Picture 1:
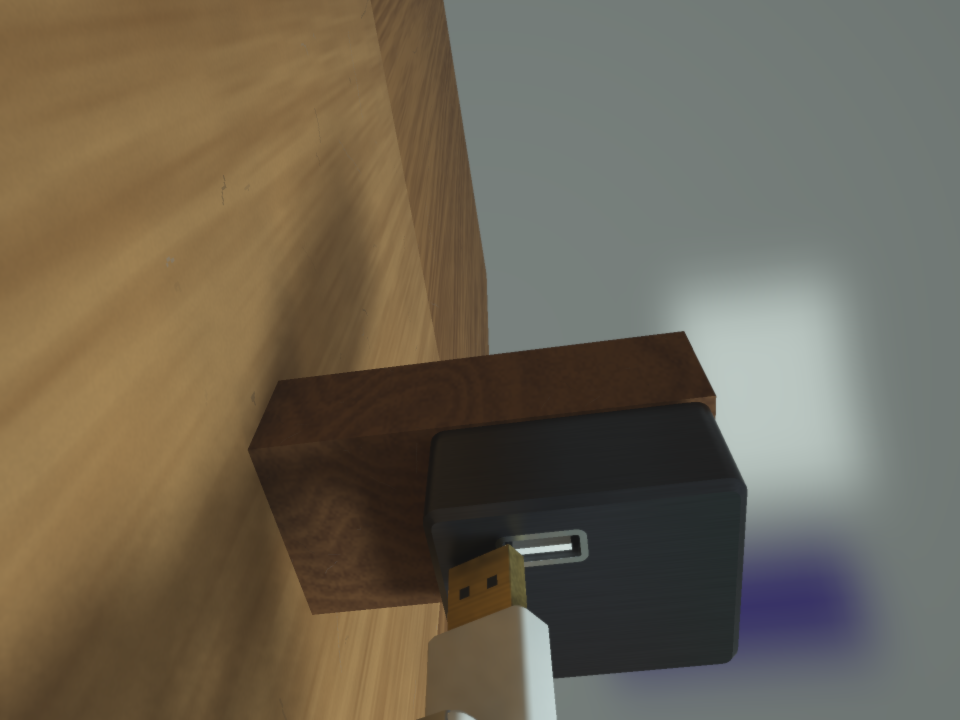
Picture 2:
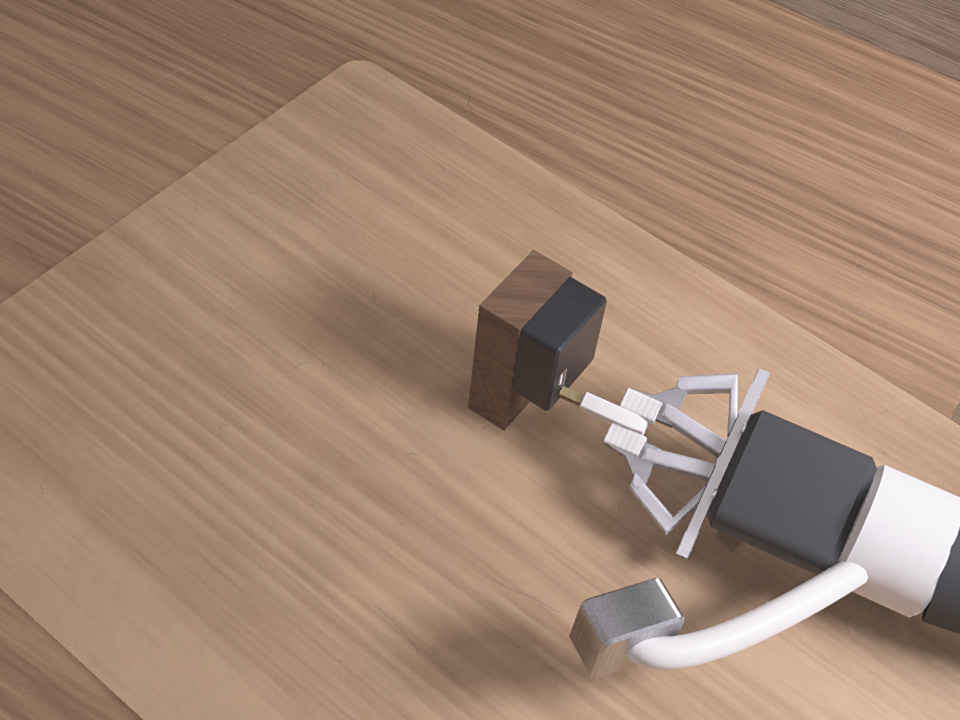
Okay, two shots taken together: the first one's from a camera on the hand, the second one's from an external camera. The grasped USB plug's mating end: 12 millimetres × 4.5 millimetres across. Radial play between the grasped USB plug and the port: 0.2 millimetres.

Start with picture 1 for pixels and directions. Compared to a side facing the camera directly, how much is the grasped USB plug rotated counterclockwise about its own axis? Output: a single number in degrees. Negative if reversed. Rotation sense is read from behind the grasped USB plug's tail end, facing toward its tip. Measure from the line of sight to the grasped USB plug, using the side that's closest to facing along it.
35
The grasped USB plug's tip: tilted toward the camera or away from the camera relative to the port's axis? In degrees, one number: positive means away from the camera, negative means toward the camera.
-9
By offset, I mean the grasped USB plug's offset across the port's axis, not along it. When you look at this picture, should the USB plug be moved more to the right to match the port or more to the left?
right
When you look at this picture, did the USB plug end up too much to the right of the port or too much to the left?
left
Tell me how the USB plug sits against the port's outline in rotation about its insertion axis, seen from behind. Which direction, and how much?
Counterclockwise, 27 degrees
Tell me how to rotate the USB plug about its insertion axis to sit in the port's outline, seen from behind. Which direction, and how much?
Clockwise, 27 degrees
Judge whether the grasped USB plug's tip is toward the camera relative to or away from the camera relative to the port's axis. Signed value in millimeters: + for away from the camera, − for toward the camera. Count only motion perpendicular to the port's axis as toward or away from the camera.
1
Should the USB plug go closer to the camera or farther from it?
Closer
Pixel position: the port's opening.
(542,549)
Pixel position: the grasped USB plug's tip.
(485,562)
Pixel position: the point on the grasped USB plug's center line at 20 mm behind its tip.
(488,685)
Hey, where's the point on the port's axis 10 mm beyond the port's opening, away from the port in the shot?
(546,598)
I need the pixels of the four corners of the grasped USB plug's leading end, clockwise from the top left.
(447,568), (508,542), (524,555), (464,580)
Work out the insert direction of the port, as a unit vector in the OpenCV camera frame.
[0.00, -0.51, 0.86]
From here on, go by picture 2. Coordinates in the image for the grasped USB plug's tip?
(561,391)
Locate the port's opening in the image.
(561,380)
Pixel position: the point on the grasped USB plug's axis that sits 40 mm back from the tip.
(635,424)
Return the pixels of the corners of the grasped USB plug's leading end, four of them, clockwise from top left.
(562,385), (564,390), (560,398), (558,393)
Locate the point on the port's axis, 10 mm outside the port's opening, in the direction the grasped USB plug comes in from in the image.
(578,391)
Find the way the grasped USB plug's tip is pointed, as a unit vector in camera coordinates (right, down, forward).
[-0.89, -0.40, 0.21]
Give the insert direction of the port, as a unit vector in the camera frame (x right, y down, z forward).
[-0.81, -0.50, 0.31]
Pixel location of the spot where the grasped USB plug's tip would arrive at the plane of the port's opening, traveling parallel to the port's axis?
(560,391)
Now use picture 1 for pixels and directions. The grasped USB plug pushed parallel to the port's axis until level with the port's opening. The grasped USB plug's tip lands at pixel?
(485,558)
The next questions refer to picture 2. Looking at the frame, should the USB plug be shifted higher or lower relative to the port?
Higher
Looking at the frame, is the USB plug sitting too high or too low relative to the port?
Too low
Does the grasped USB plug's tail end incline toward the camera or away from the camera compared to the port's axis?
Away
